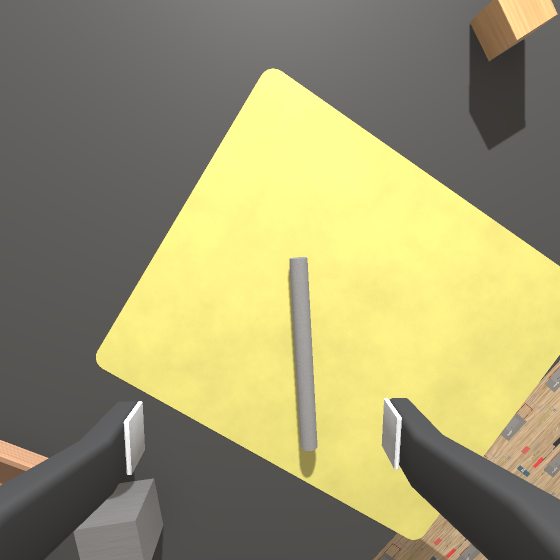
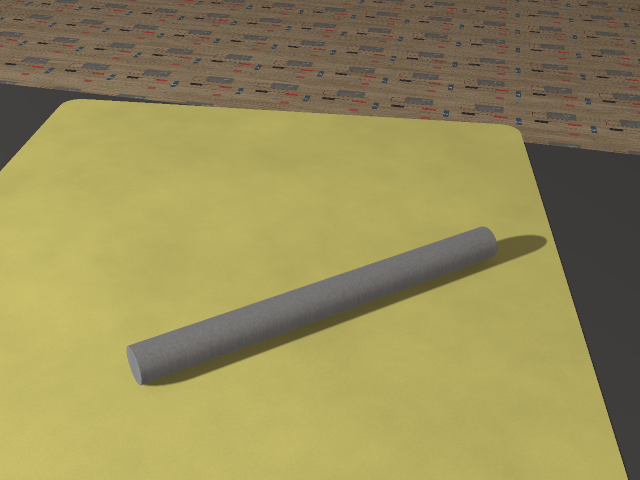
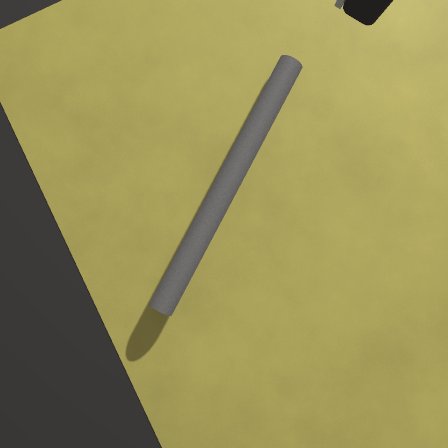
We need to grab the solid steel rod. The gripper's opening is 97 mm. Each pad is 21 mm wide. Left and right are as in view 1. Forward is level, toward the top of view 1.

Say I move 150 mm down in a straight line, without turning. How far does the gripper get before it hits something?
All the way
